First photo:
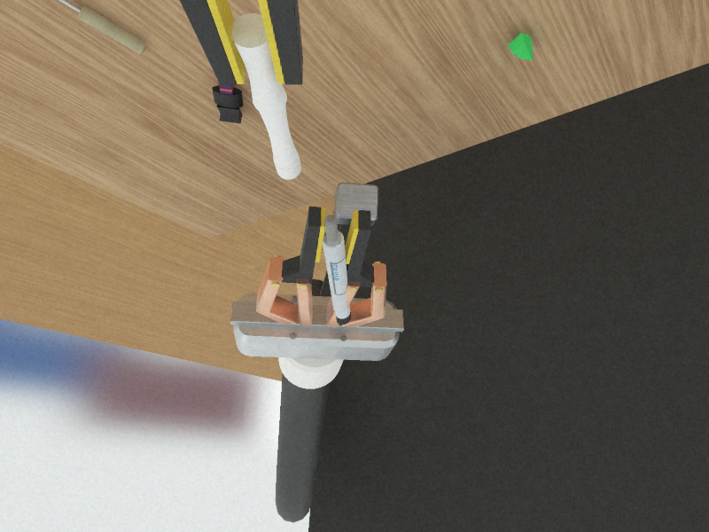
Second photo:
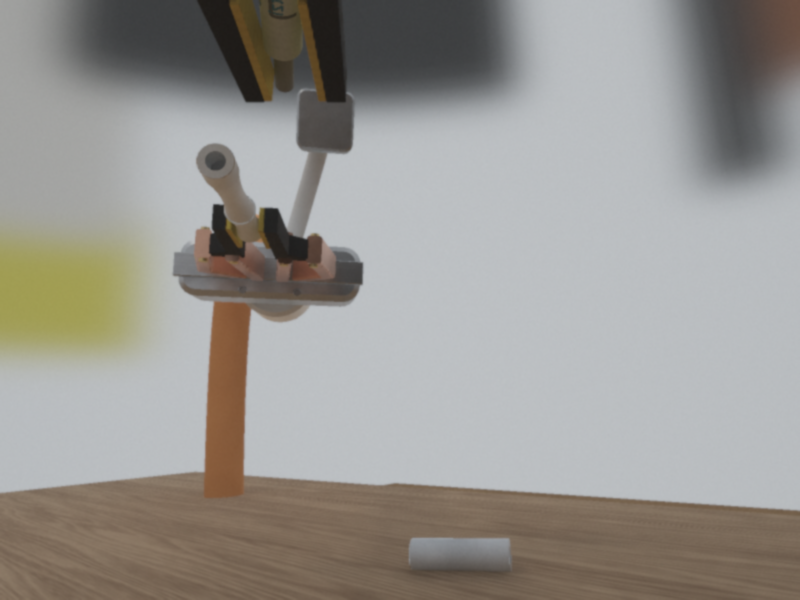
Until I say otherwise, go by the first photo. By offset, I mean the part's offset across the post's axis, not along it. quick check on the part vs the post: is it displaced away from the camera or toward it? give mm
away from the camera, 26.2 mm
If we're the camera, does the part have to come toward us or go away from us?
toward us
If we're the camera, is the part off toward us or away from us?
away from us
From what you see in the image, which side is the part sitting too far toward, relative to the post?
The left
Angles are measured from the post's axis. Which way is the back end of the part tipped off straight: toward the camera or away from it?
The back end is tipped toward the camera.
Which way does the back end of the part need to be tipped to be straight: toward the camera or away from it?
The back end needs to be tipped away from the camera.
